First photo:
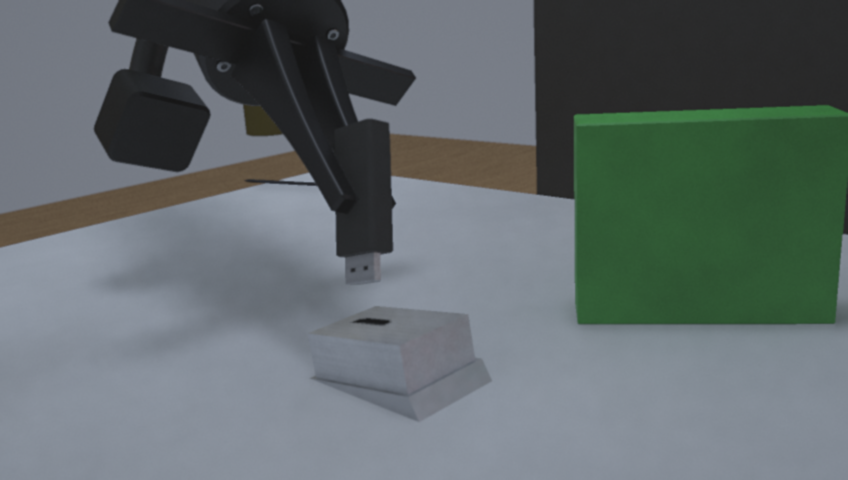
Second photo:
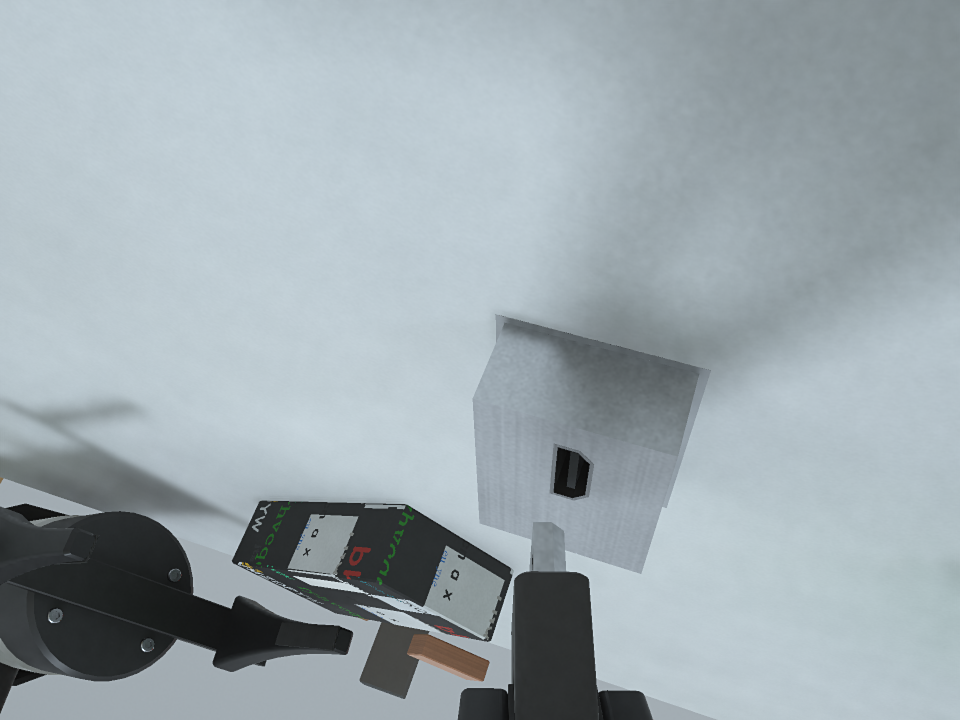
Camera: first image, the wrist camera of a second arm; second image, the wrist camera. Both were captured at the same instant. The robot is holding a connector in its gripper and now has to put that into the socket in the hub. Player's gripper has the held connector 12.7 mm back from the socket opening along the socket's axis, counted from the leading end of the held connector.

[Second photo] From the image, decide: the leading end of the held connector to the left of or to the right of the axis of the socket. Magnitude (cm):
0.0 cm

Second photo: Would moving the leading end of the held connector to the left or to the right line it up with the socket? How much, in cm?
0.0 cm

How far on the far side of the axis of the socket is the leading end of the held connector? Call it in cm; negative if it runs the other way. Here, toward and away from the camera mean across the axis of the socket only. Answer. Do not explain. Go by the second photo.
0.0

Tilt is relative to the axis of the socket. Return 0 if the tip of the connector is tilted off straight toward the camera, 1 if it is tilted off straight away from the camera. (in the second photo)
1

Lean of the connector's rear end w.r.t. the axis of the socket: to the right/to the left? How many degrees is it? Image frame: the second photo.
Right, 18 degrees
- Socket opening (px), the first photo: (372, 321)
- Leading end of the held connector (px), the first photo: (365, 283)
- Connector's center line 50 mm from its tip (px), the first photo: (361, 129)
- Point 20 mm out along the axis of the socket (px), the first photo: (361, 260)
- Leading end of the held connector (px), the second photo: (546, 547)
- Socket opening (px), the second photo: (571, 475)
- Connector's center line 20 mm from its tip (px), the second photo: (551, 680)
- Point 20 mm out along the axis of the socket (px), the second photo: (532, 593)
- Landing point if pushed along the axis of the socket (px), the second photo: (570, 474)
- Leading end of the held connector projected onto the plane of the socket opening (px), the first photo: (372, 321)

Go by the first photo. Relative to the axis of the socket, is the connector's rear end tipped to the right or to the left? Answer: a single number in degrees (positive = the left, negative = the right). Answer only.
-9

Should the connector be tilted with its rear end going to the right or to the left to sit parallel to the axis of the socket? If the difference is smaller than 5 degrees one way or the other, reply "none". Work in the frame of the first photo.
Left

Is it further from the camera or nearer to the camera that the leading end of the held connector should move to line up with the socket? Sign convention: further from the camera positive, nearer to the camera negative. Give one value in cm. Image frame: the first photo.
0.0
